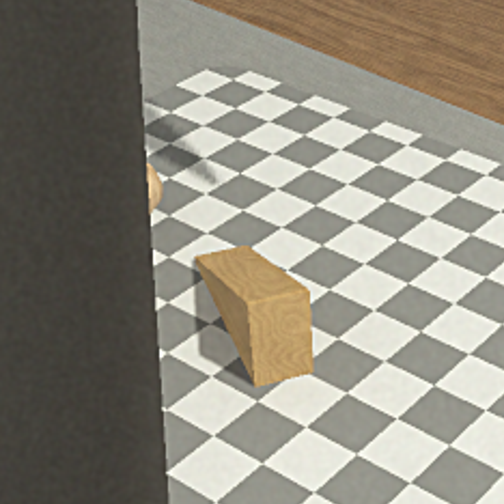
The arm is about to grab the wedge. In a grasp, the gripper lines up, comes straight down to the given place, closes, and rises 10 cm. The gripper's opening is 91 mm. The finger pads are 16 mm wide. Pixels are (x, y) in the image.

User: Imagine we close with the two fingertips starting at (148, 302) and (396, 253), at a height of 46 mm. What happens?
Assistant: The fingers miss it, and close on air.
